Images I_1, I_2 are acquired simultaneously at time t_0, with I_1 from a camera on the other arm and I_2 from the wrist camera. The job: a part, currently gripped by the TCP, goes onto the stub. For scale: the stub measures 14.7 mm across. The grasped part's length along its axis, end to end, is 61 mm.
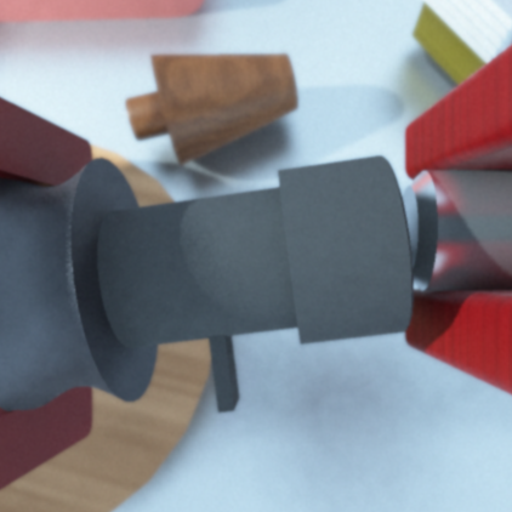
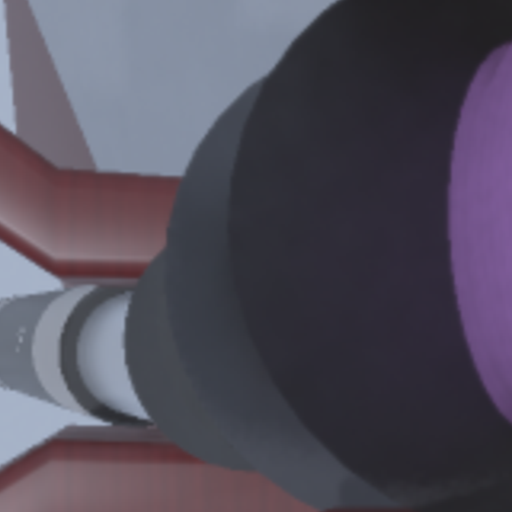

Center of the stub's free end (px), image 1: [407, 231]
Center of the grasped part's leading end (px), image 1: [391, 244]
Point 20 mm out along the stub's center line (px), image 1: [247, 232]
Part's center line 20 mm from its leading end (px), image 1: [229, 265]
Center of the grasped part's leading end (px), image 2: [249, 343]
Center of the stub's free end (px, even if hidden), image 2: [257, 363]
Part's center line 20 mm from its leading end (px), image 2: [335, 310]
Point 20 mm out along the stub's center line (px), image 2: [343, 370]
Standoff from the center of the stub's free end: 2.3 mm
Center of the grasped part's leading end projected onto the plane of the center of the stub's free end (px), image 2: [241, 343]
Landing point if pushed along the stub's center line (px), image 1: [410, 244]
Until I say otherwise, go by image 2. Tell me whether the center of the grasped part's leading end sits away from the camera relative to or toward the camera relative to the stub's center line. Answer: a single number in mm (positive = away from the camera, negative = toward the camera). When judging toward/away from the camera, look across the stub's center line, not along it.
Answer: -1.5
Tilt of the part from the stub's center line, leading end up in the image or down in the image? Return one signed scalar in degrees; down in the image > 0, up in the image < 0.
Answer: 7
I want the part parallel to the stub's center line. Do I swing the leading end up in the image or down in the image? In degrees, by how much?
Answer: 7 degrees up
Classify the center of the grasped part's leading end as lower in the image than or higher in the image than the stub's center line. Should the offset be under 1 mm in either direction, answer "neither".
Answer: Higher
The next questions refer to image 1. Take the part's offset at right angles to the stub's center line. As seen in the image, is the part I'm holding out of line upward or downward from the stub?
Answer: downward
